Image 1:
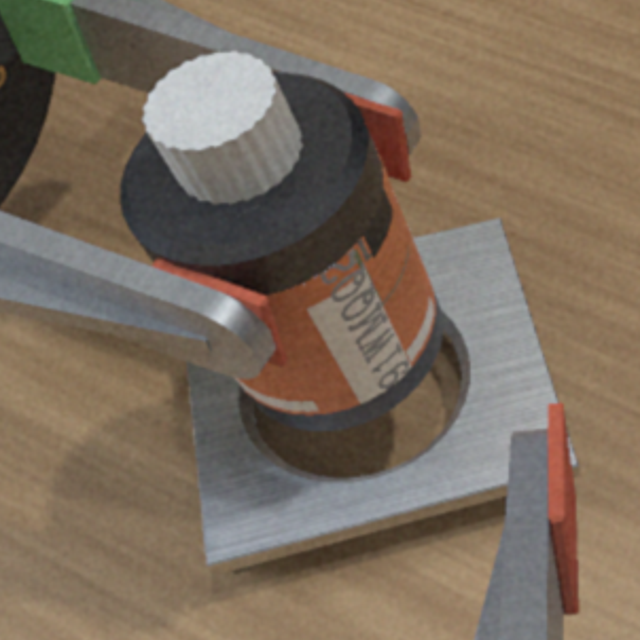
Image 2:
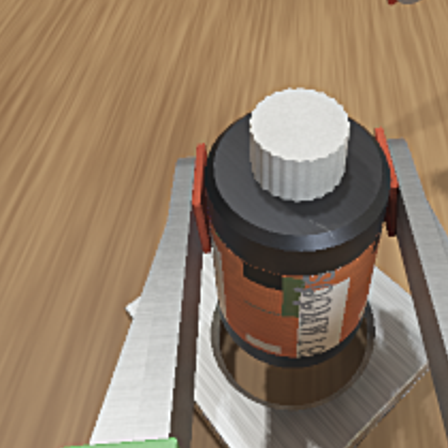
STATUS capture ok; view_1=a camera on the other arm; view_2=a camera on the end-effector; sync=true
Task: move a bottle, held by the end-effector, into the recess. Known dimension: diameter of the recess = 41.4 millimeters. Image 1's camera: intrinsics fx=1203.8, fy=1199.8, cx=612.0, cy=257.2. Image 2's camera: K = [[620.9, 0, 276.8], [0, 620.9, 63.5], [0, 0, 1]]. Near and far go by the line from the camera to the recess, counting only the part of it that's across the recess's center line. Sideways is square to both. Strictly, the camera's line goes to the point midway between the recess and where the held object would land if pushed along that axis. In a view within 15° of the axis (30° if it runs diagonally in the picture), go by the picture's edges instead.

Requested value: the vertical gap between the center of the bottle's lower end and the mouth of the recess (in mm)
12.8 mm

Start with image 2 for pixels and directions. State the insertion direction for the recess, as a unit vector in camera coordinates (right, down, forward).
[0.06, 0.80, 0.60]

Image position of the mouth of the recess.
[292, 324]

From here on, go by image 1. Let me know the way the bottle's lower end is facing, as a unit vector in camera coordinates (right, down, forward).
[0.11, 0.59, 0.80]

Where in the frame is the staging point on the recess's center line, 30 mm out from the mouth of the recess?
[325, 289]

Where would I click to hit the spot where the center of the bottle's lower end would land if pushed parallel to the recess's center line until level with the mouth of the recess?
[356, 380]

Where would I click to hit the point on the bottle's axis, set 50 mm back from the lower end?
[250, 174]

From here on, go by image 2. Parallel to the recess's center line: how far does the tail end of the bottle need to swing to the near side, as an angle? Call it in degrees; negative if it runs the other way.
-5

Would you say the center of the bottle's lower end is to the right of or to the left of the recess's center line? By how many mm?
Right, 0.3 mm

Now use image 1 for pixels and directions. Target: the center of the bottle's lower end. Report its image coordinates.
[344, 344]

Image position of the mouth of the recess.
[355, 378]

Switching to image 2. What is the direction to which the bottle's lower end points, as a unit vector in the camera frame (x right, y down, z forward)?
[-0.01, 0.75, 0.66]

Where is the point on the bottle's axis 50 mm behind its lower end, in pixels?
[297, 177]

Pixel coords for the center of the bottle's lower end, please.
[291, 296]

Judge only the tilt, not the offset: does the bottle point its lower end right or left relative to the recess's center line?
Left

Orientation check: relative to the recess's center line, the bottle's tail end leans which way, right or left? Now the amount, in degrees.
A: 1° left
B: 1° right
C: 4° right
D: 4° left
C

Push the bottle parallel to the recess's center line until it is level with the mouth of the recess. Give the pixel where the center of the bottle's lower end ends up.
[293, 323]

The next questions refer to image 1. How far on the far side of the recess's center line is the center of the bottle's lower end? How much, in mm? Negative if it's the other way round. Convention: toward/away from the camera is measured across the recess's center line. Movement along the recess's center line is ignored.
-0.5
